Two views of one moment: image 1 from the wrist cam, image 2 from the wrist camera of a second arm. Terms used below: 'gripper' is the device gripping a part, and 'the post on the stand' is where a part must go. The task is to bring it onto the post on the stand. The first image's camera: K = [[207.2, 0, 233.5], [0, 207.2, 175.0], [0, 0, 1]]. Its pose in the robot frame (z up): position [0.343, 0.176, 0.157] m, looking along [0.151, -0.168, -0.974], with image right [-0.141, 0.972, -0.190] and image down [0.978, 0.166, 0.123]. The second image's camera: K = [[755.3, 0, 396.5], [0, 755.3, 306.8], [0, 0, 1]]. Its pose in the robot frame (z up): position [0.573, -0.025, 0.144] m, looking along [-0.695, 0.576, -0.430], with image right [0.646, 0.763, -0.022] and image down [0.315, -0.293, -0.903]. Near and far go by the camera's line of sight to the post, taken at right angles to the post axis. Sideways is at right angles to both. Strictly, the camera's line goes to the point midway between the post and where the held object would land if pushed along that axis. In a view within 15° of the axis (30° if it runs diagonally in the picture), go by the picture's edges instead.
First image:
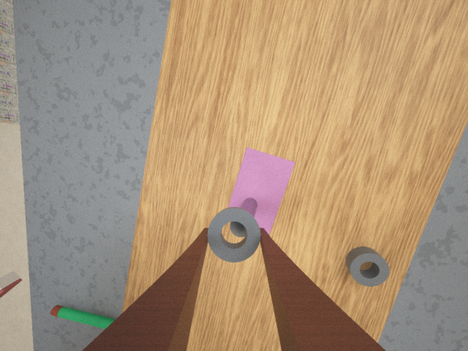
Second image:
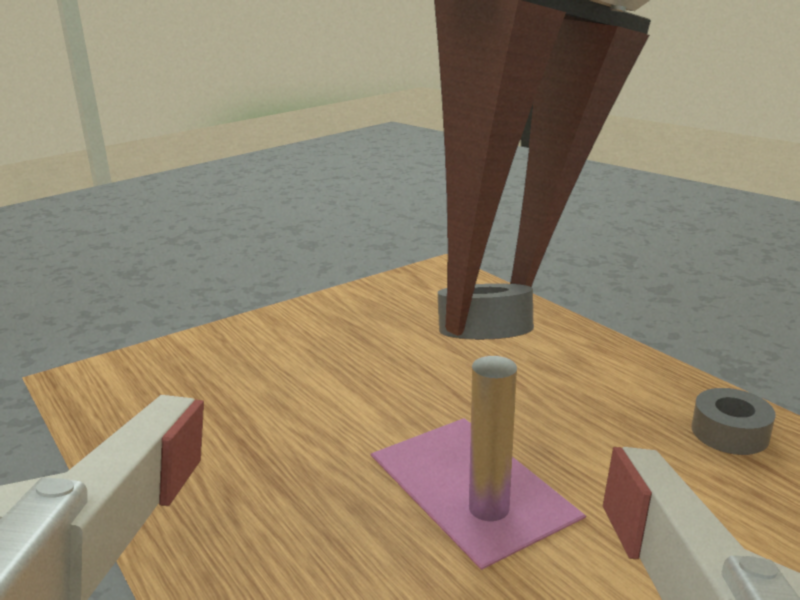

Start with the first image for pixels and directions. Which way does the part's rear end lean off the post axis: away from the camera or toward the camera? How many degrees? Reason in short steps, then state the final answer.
If it were straight, the part would be seen about 25° from end-on
It's seen about 10° from end-on
Its rear end leans 25 - 10 = 15° toward the camera, so its leading end points away from the camera
So: Toward, 15 degrees
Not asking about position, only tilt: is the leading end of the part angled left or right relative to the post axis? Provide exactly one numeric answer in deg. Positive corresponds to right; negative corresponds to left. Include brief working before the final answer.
Leading end at [234, 230]
10 mm back along its center line: [234, 233]
If it were straight, that would be at [231, 236]
The difference has a component of 1.3 px right
At about 1.5 px/mm, that's 1.3 / 1.5 = 0.9 mm
Its rear end leans asin(0.9 / 10) = 5° that way, so its leading end points left
So: -5
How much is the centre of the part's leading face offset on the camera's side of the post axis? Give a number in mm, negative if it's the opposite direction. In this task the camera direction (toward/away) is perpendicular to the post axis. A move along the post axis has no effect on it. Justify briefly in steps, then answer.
The first image: leading end at [234, 230], post at [240, 227]
The second image: leading end at [486, 329], post at [494, 366]
Let g be the gap along the axis, d the offset away from the first image's camera, and s the offset to the right in the first image
s ≈ -3.1 mm
In the first image it looks 4.2 mm out along the axis: 0.39 g + 0.92 d + 0.02 s = 4.2
In the second image it looks 13.3 mm out along the axis: 0.87 g - 0.42 d + 0.27 s = 13.3
Solving: g = 15.3 mm, d = -1.9 mm
So: 1.9
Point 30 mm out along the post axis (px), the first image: [232, 244]
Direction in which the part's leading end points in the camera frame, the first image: [0.00, 0.08, 1.00]
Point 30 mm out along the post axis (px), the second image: [497, 293]
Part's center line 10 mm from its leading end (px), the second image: [485, 303]
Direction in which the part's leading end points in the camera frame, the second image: [0.05, 0.99, 0.16]
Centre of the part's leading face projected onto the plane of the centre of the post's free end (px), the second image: [484, 366]
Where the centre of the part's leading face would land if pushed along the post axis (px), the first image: [237, 223]
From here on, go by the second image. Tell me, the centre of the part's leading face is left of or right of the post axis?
Left
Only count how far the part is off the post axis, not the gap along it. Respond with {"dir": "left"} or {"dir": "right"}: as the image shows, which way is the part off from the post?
{"dir": "left"}
